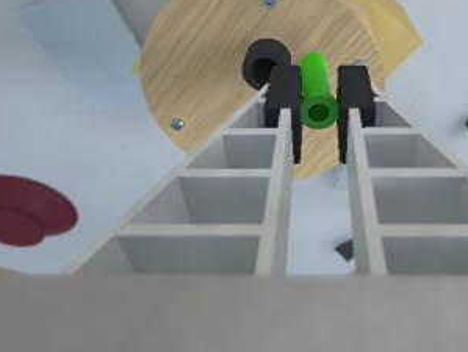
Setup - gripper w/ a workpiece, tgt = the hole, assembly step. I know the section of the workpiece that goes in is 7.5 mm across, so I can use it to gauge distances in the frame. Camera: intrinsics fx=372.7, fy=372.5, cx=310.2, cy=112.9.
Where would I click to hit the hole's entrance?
(265, 72)
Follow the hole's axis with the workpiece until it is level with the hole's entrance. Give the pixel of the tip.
(313, 56)
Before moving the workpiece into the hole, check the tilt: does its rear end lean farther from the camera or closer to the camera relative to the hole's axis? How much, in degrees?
closer, 1°
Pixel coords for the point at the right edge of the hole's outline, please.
(280, 74)
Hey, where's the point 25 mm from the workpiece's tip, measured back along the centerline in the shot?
(318, 111)
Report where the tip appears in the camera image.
(313, 63)
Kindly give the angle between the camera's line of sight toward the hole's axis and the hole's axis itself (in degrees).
30°
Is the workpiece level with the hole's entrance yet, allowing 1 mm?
no
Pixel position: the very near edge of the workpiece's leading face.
(315, 52)
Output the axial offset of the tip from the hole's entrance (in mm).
4 mm
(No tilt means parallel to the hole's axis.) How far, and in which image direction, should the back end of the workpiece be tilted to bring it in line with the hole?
3° to the left
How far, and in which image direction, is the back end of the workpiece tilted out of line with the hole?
3° to the right
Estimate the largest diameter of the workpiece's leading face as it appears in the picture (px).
25 px
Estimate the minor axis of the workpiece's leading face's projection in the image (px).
22 px
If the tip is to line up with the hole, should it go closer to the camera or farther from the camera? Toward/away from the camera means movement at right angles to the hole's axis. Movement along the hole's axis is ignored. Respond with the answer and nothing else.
farther
